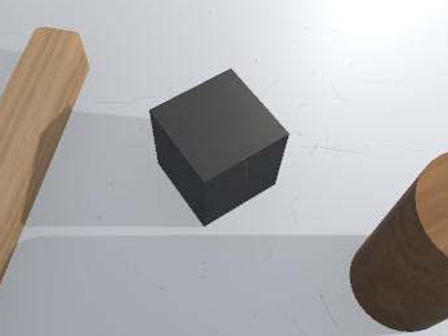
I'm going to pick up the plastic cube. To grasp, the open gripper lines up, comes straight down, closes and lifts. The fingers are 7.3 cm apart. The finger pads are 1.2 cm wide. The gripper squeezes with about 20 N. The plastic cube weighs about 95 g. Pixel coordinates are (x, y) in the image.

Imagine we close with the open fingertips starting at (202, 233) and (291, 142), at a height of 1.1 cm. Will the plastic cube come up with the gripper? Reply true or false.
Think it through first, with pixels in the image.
Way in: clear.
The fingers overlap it by 3.6 cm from their tips.
Width at the pads: 4.8 cm
Once gripped, the pads press on it about 5° from head-on.
Weight: about 95 g
Center of mass: (217, 150), 2.2 cm horizontally from the middle of where it's gripped
The pads can hold that.
Answer: true
